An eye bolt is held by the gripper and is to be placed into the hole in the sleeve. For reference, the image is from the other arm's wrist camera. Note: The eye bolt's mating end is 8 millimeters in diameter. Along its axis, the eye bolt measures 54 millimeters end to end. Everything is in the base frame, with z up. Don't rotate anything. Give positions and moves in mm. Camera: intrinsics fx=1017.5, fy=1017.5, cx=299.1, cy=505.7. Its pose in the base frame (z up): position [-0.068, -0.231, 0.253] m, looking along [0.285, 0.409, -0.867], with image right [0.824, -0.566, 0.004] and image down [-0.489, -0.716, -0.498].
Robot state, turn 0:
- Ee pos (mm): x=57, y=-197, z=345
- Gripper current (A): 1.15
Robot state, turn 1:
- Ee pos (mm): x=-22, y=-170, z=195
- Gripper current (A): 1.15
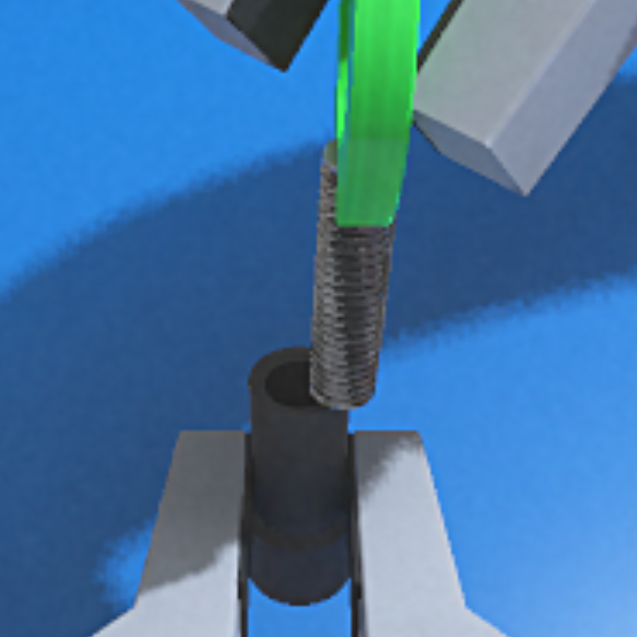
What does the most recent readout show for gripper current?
1.15 A
